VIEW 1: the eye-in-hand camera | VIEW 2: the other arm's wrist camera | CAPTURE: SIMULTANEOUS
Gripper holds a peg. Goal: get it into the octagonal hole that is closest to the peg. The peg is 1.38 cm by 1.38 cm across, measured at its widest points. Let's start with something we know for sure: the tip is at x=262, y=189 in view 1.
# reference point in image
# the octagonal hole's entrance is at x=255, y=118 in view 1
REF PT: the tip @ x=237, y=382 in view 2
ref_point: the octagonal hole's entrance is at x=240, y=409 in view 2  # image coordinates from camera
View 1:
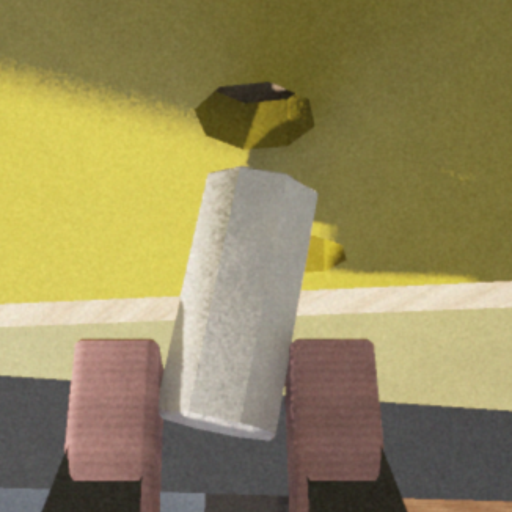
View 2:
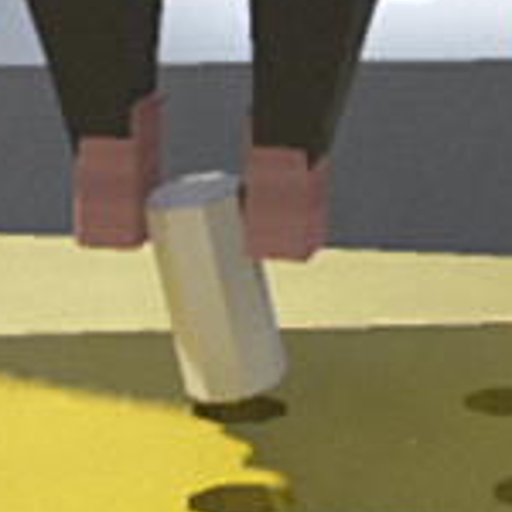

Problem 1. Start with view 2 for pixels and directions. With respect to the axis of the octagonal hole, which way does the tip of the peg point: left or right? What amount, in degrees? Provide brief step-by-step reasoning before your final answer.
Tip at x=237, y=382
20 mm back along its center line: x=208, y=254
If it were straight, that would be at x=233, y=247
The difference has a component of 25.6 px left
At about 7.03 px/mm, that's 25.6 / 7.03 = 3.6 mm
Its back end leans asin(3.6 / 20) = 10° that way, so its tip points right
Answer: Right, 10 degrees
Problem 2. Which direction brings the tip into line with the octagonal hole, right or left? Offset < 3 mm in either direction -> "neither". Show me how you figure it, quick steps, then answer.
Tip at x=237, y=382, octagonal hole at x=240, y=409
Gap along the axis ≈ 6.2 mm
Pushed straight in, it lands at x=239, y=423
Its miss has a component of 1.4 px left
Scale that way ≈ 6.81 px/mm
Offset = 1.4 / 6.81 = 0.2 mm
Answer: neither
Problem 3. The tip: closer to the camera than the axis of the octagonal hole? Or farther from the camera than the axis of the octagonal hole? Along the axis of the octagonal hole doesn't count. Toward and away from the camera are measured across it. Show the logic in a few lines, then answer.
View 2: tip at x=237, y=382, octagonal hole at x=240, y=409
View 1: tip at x=262, y=189, octagonal hole at x=255, y=118
Let g be the gap along the axis, d the offset away from view 2's camera, and s the offset to the right in view 2
s ≈ -0.2 mm
In view 2 it looks 3.9 mm out along the axis: 0.95 g + 0.3 d = 3.9
In view 1 it looks 8.9 mm out along the axis: 0.83 g - 0.55 d - 0.12 s = 8.9
Solving: g = 6.2 mm, d = -6.7 mm
Answer: Closer
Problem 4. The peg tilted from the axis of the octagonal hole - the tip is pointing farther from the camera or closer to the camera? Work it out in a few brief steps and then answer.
If it were straight, the peg would be seen about 73° from end-on
It's seen about 68° from end-on
Its back end leans 73 - 68 = 5° closer to the camera, so its tip points farther from the camera
Answer: Farther
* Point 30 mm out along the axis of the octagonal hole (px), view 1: x=247, y=352
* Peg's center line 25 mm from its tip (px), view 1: x=223, y=385
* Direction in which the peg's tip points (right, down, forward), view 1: [0.20, -0.92, 0.33]
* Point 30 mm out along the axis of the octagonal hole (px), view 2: x=233, y=212
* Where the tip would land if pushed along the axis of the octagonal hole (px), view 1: x=263, y=147
